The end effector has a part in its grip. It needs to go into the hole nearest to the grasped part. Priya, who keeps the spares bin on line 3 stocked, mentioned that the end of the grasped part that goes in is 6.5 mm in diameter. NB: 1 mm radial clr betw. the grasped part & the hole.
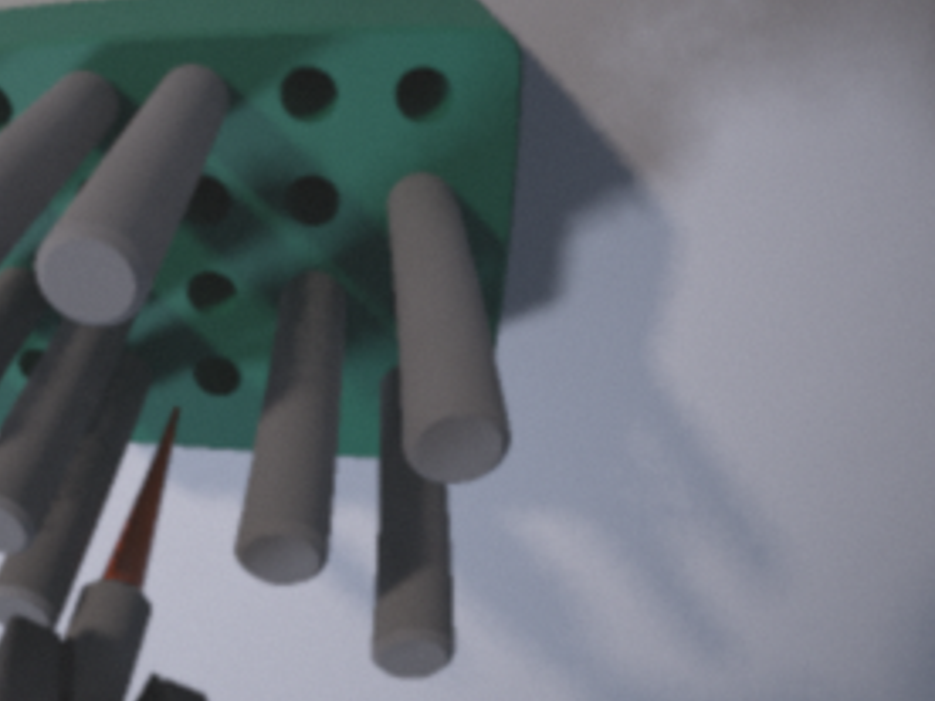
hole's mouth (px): (217, 376)
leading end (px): (176, 408)
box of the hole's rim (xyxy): [193, 356, 241, 396]
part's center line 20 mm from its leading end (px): (148, 501)
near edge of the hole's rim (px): (223, 357)
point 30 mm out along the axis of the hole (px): (183, 498)
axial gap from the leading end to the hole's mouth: 9 mm
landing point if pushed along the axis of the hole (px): (187, 377)
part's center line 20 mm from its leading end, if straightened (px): (149, 492)
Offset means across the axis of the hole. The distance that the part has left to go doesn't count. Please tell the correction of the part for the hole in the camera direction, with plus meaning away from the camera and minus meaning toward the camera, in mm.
-2 mm
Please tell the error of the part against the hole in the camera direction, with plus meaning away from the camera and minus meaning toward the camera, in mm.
+2 mm
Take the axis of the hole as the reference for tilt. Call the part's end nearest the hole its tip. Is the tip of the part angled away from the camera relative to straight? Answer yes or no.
no
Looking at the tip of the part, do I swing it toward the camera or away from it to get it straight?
Away
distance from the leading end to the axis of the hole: 5 mm
